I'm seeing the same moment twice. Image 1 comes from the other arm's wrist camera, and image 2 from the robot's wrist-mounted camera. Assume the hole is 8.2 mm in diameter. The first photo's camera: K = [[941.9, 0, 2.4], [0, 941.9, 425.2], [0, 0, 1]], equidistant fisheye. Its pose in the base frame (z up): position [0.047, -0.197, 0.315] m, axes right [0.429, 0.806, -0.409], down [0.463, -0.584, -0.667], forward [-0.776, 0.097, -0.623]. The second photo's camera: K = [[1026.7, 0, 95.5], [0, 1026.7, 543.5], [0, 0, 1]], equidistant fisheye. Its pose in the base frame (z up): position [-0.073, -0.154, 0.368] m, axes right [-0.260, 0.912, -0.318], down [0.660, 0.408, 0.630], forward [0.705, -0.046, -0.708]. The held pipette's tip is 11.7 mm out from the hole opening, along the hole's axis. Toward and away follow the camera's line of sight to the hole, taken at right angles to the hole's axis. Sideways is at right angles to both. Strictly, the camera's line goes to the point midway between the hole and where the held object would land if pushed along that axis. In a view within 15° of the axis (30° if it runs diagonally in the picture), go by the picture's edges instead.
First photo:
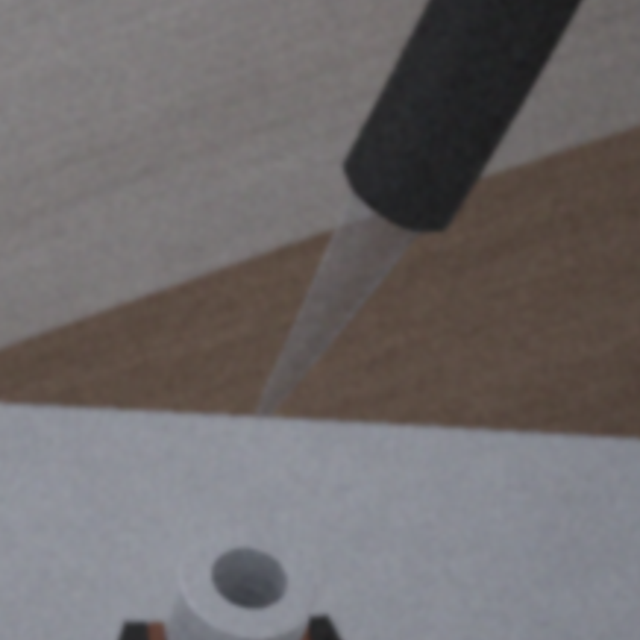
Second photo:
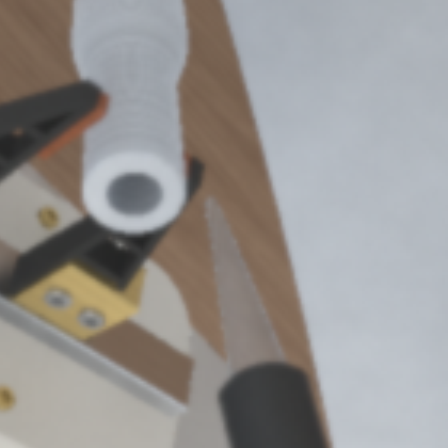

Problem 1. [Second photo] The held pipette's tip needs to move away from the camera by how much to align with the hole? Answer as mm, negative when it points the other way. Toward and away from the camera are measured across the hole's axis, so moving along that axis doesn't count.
7.4
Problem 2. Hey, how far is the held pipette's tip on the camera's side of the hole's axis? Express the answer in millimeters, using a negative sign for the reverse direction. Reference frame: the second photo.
7.4
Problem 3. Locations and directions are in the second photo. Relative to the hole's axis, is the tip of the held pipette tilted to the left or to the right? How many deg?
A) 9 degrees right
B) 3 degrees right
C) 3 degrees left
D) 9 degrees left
D
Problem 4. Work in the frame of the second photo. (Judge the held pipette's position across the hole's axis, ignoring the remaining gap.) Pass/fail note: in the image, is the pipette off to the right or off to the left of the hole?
Off to the right
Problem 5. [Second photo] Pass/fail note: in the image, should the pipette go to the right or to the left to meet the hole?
To the left
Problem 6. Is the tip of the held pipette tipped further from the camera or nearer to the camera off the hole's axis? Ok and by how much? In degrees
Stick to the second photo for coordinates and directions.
nearer, 14 degrees
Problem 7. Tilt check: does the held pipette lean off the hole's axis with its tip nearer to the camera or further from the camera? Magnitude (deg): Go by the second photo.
nearer, 14 degrees
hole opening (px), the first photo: (249, 577)
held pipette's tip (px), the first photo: (261, 413)
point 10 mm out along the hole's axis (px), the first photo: (268, 512)
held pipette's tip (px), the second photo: (210, 200)
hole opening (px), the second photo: (134, 194)
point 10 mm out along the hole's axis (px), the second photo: (135, 238)
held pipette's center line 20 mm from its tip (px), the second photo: (246, 327)
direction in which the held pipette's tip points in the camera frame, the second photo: [-0.17, -0.93, 0.33]
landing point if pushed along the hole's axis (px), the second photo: (204, 149)
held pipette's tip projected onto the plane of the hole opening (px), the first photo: (243, 490)
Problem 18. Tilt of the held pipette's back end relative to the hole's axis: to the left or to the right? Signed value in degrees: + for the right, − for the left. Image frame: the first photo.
16
